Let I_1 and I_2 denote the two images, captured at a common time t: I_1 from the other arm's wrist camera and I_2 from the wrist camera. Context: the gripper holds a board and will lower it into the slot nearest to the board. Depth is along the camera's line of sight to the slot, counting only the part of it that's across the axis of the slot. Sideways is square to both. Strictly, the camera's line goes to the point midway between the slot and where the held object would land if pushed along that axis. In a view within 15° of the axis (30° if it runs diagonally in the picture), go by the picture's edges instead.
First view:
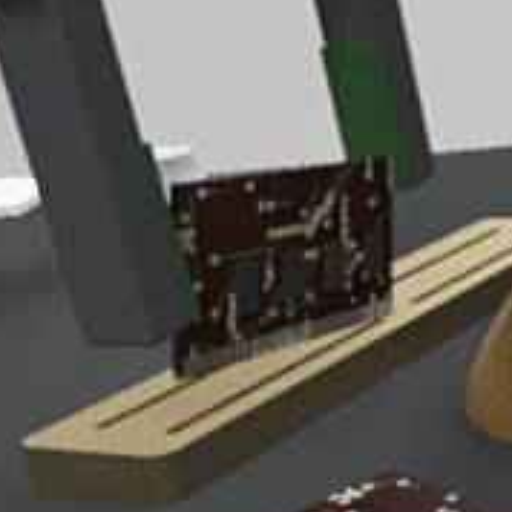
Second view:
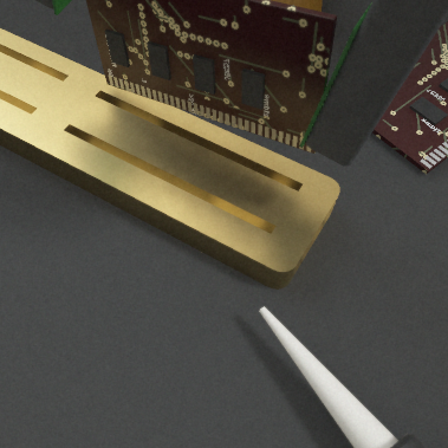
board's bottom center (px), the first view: (295, 344)
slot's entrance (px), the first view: (287, 369)
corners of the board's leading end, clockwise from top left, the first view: (177, 379), (384, 315), (390, 315), (184, 380)
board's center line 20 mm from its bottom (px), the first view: (294, 249)
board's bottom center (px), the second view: (203, 114)
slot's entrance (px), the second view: (193, 137)
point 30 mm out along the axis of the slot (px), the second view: (194, 52)
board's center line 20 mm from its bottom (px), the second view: (198, 52)
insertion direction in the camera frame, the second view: [0.04, 0.45, 0.89]
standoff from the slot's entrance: 6.3 mm
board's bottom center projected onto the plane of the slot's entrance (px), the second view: (202, 130)
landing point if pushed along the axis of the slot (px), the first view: (299, 372)
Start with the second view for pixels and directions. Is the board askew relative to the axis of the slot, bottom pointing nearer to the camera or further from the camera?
nearer
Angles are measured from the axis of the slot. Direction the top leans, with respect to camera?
Away from the camera.
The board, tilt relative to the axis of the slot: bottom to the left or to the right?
right
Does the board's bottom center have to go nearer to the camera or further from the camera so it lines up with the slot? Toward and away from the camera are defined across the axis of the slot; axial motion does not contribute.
nearer
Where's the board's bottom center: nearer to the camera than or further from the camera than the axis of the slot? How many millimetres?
2.7 mm further
